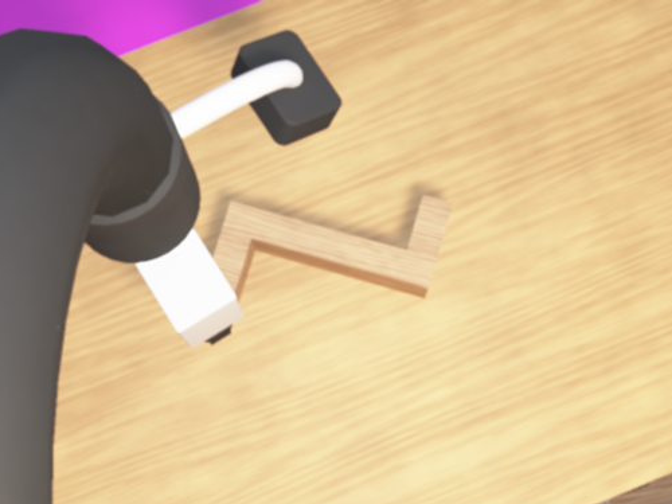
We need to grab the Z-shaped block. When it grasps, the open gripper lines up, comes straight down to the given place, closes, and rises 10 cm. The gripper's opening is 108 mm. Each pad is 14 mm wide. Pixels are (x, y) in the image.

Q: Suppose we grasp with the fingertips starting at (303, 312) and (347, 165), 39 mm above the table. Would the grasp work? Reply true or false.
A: false
